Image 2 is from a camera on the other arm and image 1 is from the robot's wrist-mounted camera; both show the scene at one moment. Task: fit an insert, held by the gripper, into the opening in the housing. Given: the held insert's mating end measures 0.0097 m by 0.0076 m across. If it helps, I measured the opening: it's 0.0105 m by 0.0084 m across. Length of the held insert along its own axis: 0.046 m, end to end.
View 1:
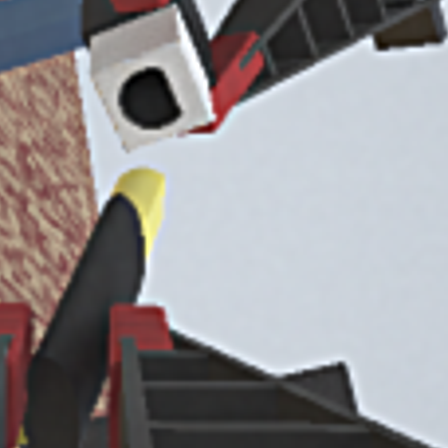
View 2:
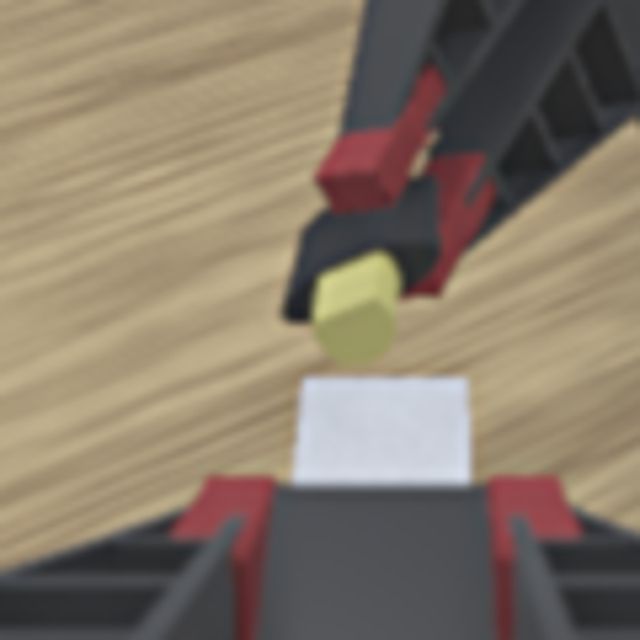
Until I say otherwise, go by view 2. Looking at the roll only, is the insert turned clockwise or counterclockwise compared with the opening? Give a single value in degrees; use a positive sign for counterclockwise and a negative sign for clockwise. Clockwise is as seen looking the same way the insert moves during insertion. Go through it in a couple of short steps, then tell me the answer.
Across its tip, its midline runs from (318, 344) to (390, 313)
Matched to the opening, that would run from (314, 329) to (394, 329)
So it's rolled about 24° clockwise
So: -24
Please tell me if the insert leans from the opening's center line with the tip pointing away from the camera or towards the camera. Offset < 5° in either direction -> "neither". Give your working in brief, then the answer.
Tip at (354, 329)
30 mm back along its center line: (364, 245)
If it were straight, that would be at (363, 184)
The difference has a component of 55.6 px away from the camera
At about 6.24 px/mm, that's 55.6 / 6.24 = 8.9 mm
Its rear end leans asin(8.9 / 30) = 17° that way, so its tip points towards the camera
So: towards
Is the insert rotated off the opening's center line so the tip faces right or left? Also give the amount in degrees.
1° left
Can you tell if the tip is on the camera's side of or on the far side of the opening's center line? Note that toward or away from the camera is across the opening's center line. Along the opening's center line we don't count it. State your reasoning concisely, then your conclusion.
View 2: tip at (354, 329), opening at (386, 435)
View 1: tip at (146, 192), opening at (152, 99)
Let g be the gap along the axis, d the offset away from view 2's camera, and s the offset to the right in view 2
s ≈ -4.0 mm
In view 2 it looks 12.0 mm out along the axis: 0.69 g - 0.73 d - 0.01 s = 12.0
In view 1 it looks -1.9 mm across the axis (right is positive): -0.93 d - 0.37 s = -1.9
Solving: g = 21.2 mm, d = 3.6 mm
So: far side
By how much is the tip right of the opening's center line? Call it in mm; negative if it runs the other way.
-4.0
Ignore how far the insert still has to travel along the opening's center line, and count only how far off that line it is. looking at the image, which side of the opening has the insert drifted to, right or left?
left
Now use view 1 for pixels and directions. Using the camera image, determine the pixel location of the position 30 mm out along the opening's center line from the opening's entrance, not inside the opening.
(159, 192)
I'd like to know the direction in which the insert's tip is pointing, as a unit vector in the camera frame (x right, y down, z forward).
[0.27, -0.61, 0.75]
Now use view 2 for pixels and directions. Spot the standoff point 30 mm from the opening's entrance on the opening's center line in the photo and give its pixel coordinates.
(392, 260)
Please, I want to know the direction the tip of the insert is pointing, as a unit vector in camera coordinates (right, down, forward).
[0.00, 0.37, -0.93]
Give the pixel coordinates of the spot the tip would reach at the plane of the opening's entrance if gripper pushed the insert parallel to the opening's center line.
(346, 459)
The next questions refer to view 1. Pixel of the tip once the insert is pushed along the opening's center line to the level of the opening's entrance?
(143, 127)
